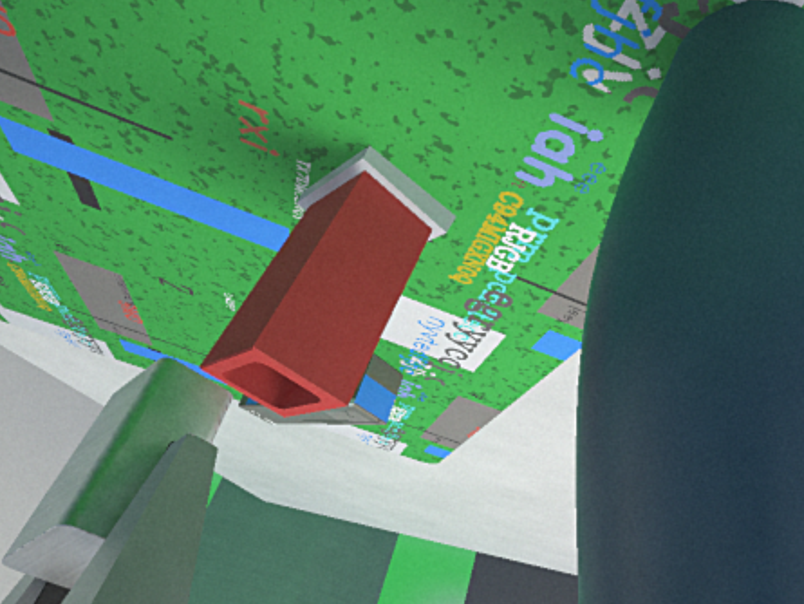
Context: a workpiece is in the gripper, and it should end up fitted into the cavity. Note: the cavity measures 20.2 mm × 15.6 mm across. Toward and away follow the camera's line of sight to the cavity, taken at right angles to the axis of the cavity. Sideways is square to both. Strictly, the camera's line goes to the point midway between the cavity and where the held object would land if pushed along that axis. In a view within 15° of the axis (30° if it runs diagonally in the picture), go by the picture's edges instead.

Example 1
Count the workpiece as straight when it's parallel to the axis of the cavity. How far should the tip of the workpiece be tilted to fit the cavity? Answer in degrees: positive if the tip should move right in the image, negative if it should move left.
+6°
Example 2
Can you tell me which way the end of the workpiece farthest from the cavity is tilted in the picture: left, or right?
Right
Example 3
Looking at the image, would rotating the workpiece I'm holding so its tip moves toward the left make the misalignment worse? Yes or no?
Yes
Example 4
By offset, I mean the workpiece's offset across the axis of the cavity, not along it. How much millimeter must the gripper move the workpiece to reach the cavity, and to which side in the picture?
14 mm to the right
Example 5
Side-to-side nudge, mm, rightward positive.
14 mm
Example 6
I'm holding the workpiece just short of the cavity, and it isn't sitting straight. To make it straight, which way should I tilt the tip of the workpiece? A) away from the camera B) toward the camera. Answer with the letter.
B
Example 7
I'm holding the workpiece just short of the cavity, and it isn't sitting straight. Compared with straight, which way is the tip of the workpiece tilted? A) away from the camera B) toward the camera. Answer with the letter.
A
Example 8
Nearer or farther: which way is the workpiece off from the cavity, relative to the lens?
Nearer
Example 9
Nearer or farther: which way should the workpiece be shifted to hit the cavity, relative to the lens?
Farther
